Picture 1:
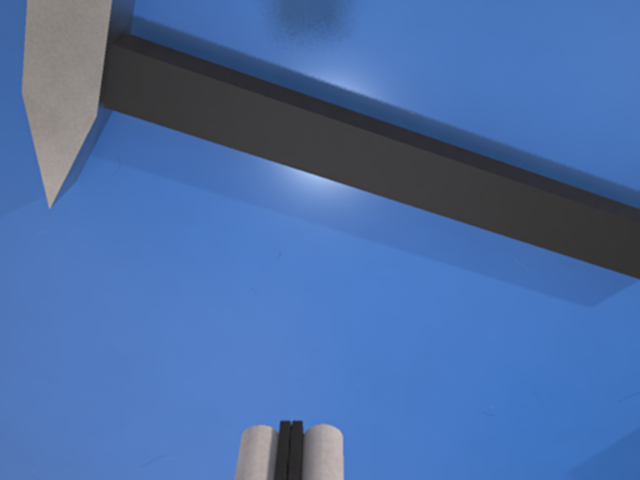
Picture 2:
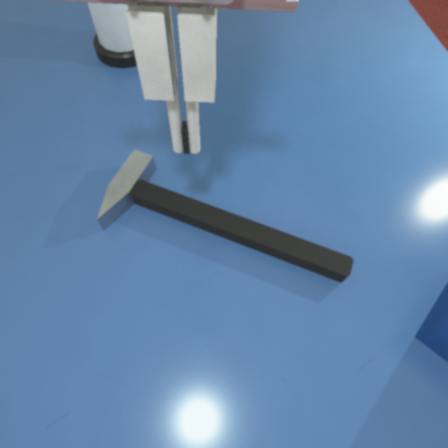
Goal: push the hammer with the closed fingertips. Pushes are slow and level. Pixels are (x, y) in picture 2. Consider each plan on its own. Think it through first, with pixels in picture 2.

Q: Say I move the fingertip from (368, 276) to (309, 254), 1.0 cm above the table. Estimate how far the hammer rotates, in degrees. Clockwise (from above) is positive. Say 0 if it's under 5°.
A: Center of mass: (143, 190)
Looking along the push, its line passes 0.1 cm left of the center of mass.
That leaves almost no lever to turn it.
Answer: 0

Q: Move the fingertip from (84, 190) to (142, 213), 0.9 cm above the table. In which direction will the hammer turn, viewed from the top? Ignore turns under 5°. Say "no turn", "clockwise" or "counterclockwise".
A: Center of mass: (143, 190)
Looking along the push, its line passes 2.6 cm right of the center of mass.
Pushing on the right turns it counterclockwise.
Answer: counterclockwise

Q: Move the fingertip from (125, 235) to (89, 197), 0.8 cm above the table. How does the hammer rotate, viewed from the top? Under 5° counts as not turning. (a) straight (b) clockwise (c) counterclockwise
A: Center of mass: (143, 190)
Looking along the push, its line passes 4.9 cm left of the center of mass.
Pushing on the left turns it clockwise.
Answer: b
